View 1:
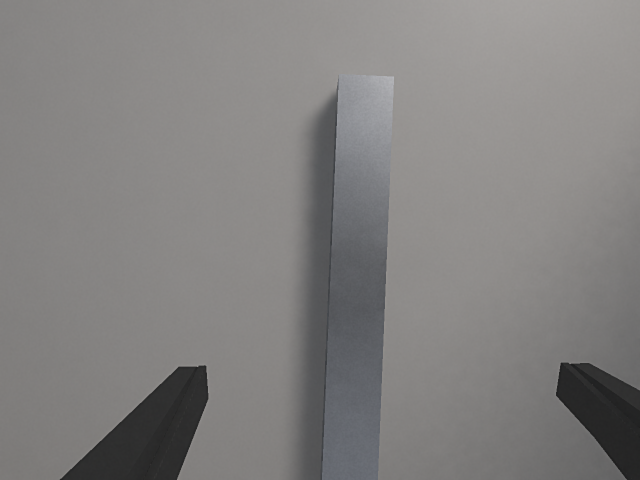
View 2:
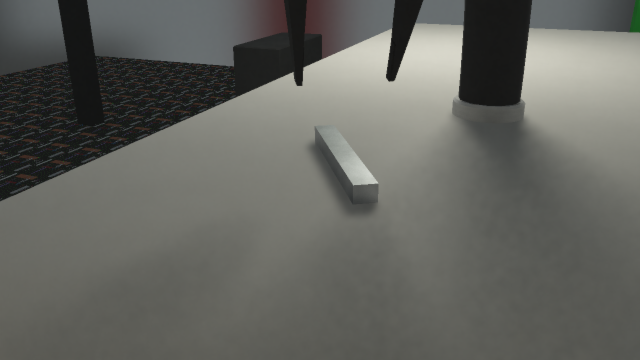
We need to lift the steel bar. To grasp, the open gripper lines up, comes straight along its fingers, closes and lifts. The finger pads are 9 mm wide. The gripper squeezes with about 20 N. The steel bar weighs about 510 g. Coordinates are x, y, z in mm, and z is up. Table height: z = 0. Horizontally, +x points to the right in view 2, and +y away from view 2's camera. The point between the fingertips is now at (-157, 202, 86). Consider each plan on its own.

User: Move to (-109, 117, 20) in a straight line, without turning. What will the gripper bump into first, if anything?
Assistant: Nothing

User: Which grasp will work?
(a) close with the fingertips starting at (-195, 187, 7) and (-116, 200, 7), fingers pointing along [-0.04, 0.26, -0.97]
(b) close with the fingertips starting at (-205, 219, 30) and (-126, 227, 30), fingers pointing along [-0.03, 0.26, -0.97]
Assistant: (a)

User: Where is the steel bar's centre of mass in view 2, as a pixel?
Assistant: (341, 158)

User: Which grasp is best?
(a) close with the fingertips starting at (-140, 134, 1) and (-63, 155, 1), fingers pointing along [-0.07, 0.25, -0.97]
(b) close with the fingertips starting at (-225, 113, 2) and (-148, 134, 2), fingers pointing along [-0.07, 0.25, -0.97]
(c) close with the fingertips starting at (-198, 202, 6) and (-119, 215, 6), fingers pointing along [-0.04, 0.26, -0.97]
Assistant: (c)

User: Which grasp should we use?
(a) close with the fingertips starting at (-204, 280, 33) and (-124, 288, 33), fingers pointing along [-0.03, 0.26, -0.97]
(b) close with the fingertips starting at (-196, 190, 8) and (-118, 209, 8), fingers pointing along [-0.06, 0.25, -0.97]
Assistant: (b)

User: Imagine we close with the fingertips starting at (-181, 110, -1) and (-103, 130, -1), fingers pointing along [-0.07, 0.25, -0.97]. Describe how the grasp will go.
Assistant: A finger hits the table on the way in.
